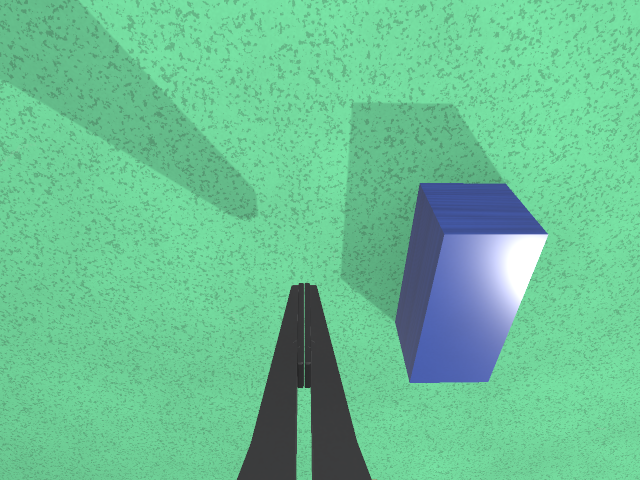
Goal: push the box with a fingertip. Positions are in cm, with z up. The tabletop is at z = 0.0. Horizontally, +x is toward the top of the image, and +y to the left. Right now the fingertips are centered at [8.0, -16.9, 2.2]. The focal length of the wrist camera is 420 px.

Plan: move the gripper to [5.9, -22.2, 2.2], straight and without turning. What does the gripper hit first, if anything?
The box

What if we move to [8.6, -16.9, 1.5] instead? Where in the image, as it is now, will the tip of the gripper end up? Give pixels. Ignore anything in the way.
[303, 264]

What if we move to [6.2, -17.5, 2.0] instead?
[322, 328]

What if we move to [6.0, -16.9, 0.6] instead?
[305, 304]

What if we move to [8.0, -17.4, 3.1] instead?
[323, 315]

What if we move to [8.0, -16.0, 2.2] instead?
[276, 295]
